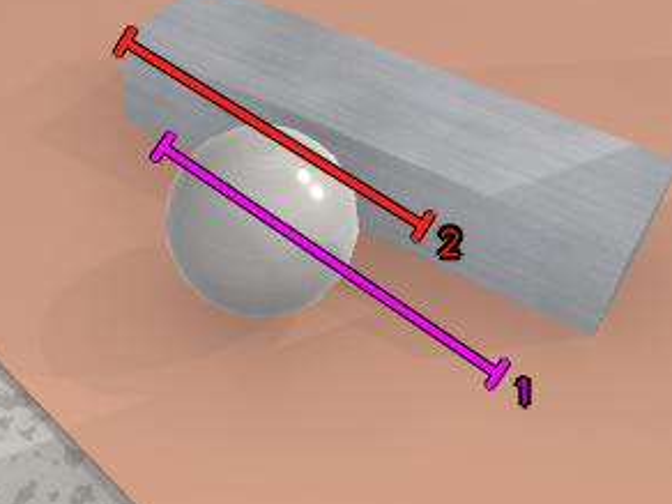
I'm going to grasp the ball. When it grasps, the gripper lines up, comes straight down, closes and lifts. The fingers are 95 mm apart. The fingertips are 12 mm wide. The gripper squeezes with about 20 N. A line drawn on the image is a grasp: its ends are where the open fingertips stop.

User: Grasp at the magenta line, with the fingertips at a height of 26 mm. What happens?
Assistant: It's held firmly, and lifts cleanly.
